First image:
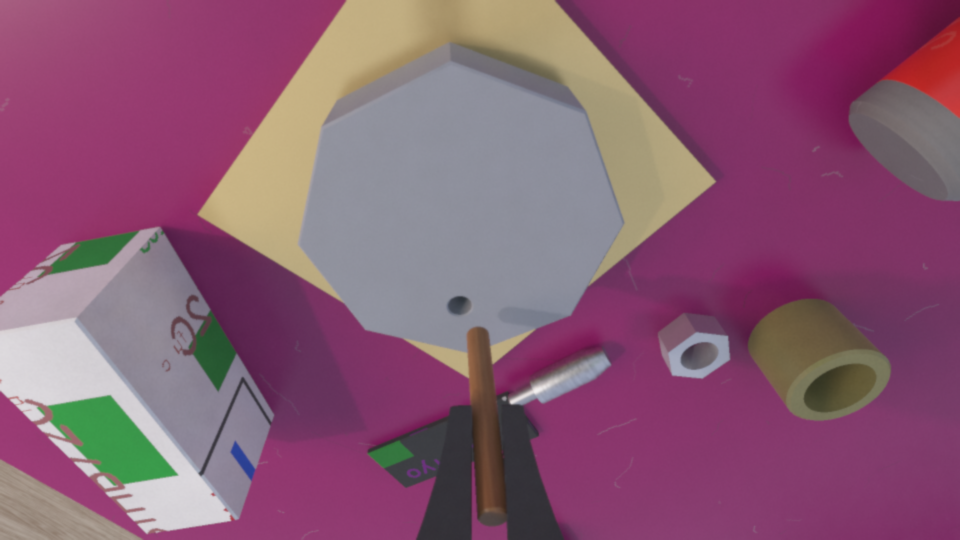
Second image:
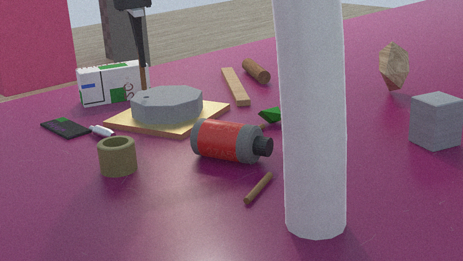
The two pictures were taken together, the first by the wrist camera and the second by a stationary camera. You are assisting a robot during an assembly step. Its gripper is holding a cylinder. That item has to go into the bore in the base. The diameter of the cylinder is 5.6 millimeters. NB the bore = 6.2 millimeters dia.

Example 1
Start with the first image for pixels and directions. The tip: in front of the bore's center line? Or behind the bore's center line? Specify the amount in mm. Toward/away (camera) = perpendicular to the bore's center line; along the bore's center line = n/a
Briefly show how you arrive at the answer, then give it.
The first image: tip at (477, 334), bore at (460, 306)
The second image: tip at (144, 89), bore at (146, 97)
Let g be the gap along the axis, d the offset away from the first image's camera, and s the offset to the right in the first image
s ≈ 4.0 mm
In the first image it looks 7.0 mm out along the axis: 0.62 g + 0.79 d - 0.02 s = 7.0
In the second image it looks 7.9 mm out along the axis: 0.96 g - 0.03 d - 0.29 s = 7.9
Solving: g = 9.5 mm, d = 1.5 mm
So: Behind, 1.5 mm
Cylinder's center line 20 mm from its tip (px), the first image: (483, 396)
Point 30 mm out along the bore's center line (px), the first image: (464, 395)
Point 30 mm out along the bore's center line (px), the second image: (143, 69)
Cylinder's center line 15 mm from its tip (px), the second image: (142, 75)
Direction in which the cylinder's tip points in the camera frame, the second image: [0.05, 0.93, 0.36]
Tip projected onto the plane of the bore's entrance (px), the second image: (145, 98)
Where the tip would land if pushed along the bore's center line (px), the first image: (475, 309)
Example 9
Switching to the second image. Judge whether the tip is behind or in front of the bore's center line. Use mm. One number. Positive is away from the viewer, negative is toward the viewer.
-4.1
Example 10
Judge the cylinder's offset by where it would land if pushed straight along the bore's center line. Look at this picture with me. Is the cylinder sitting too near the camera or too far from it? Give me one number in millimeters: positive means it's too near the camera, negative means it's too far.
+4.1 mm
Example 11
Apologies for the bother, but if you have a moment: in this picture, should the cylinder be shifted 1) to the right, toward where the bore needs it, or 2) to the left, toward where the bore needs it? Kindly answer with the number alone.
1
